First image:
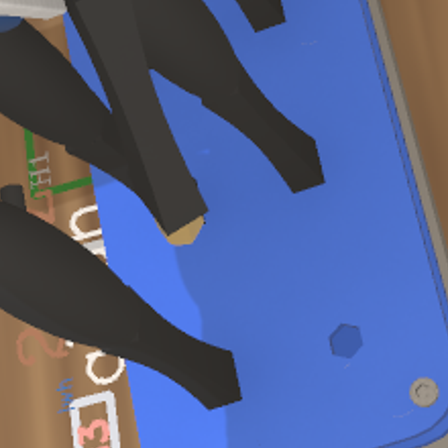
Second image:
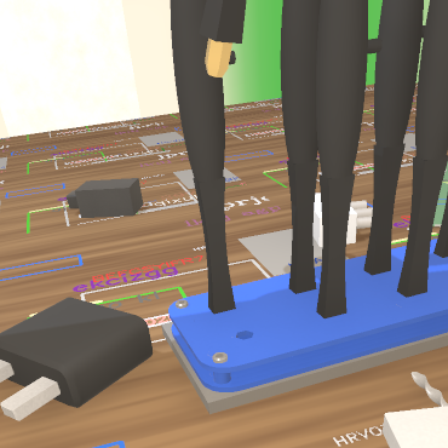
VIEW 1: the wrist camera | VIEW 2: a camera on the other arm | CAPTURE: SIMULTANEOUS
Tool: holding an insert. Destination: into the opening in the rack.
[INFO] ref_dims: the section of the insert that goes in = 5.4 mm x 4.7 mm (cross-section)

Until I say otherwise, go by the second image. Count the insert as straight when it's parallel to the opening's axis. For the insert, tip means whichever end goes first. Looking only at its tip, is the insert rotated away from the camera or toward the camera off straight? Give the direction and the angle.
Away from the camera, 6.6°
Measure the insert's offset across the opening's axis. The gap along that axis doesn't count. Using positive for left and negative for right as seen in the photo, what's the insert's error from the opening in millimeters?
+2.3 mm
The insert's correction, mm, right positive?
2.3 mm
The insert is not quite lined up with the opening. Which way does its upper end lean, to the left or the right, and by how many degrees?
To the right, 16.9°
